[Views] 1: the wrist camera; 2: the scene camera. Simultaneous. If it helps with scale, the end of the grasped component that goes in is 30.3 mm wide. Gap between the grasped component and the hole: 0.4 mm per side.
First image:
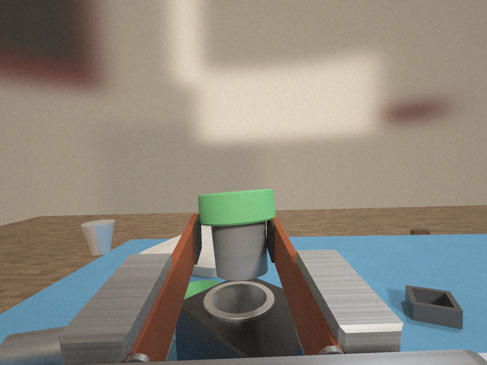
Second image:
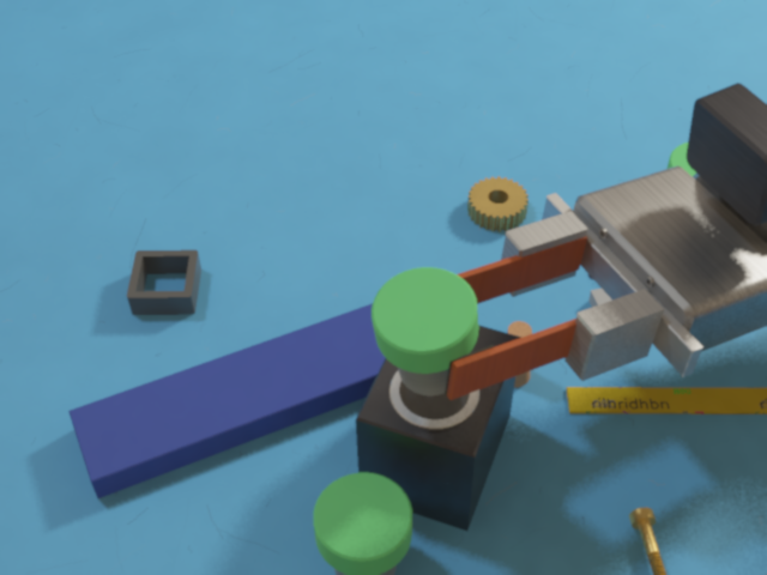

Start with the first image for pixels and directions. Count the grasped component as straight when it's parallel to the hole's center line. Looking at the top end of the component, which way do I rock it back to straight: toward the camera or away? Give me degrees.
Toward the camera, 7°
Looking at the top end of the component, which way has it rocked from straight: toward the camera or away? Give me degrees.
Away from the camera, 7°
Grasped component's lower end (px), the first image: (242, 271)
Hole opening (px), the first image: (238, 297)
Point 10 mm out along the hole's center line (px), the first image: (238, 279)
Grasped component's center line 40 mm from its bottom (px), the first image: (236, 199)
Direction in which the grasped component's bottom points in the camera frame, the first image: [0.09, 1.00, -0.05]
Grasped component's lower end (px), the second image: (431, 366)
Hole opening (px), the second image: (434, 390)
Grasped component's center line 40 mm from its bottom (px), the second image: (424, 314)
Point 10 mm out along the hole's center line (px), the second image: (434, 376)
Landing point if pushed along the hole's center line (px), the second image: (430, 386)
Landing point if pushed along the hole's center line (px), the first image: (243, 296)
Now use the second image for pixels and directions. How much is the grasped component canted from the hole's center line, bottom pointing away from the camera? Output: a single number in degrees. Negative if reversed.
6
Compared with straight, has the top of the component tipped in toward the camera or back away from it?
It has tipped 6 degrees in toward the camera.
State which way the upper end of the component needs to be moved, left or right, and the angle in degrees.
Right, 5 degrees
